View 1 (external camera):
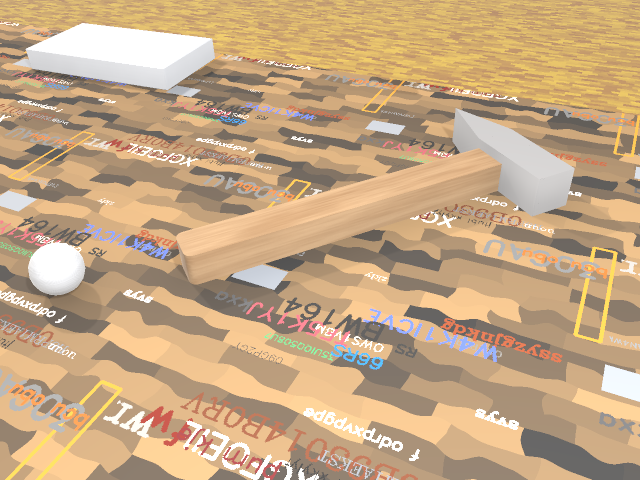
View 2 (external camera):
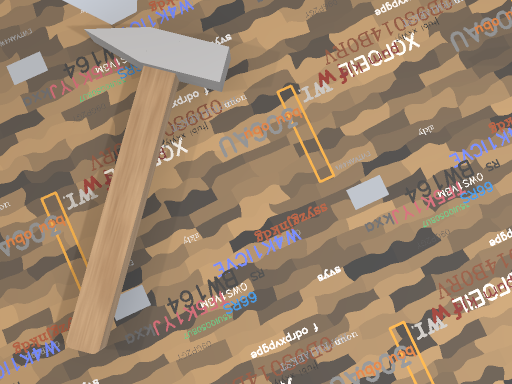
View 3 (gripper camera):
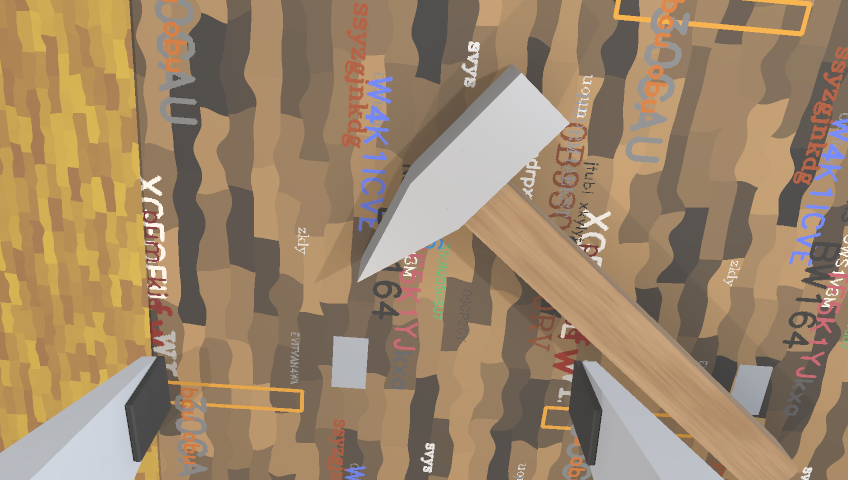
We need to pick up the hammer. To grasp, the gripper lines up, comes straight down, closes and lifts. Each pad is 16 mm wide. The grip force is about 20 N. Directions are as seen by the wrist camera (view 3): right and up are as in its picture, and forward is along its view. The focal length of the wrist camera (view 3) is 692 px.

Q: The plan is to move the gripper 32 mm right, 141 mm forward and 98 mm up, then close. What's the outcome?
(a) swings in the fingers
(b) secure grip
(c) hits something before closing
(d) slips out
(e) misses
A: a

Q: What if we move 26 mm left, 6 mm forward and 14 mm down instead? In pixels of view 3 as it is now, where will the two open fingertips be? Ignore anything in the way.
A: (81, 426) and (471, 429)

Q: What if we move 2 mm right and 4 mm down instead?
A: (175, 396) and (578, 400)
